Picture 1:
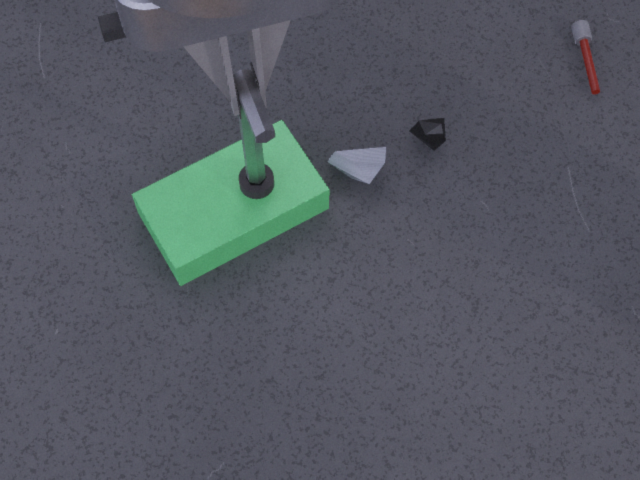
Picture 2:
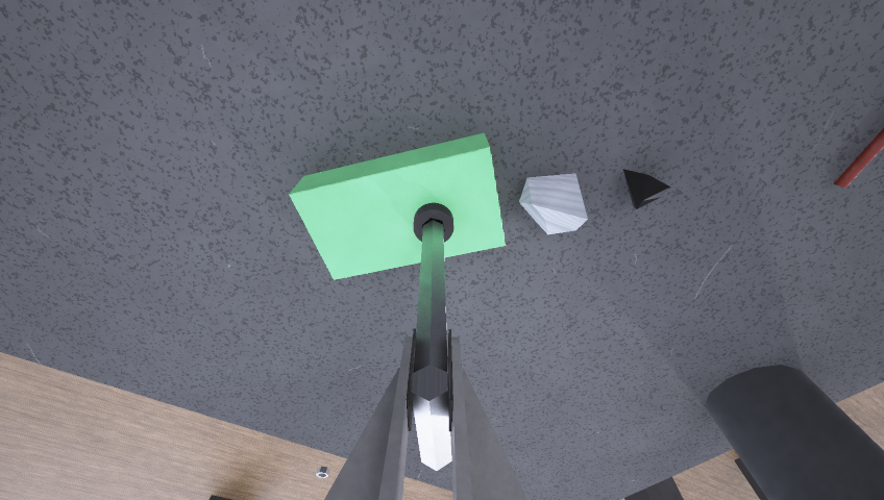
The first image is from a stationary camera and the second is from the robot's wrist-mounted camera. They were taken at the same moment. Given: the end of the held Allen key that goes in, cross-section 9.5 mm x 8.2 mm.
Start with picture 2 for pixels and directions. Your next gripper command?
Twist the held Allen key 11° anticlockwise, as seen from its tail end. Then slide it straight in.
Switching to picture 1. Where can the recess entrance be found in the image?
(256, 177)
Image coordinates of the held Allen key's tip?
(256, 176)
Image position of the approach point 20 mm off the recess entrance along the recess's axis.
(253, 156)
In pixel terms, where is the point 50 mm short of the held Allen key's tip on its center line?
(249, 119)
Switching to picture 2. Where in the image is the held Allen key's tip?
(433, 229)
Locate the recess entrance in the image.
(433, 228)
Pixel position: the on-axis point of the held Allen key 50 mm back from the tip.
(432, 314)
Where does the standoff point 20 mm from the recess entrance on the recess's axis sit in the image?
(433, 255)
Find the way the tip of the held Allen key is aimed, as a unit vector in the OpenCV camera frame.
[-0.01, -0.56, 0.83]
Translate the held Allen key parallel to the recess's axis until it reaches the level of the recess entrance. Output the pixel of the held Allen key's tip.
(433, 228)
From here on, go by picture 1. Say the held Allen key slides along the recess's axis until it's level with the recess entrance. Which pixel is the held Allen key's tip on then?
(256, 177)
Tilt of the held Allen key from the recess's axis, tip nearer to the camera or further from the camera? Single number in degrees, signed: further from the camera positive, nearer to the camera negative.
0
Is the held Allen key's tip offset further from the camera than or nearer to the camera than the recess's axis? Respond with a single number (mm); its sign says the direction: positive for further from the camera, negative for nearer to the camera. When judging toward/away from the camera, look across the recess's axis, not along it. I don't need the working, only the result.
0.0
